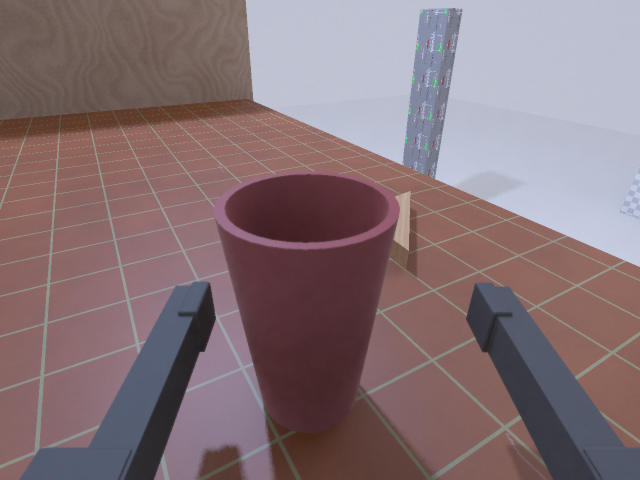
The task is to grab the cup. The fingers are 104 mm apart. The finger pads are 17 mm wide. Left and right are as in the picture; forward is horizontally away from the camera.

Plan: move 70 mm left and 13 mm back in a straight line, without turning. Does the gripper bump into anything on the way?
Yes.
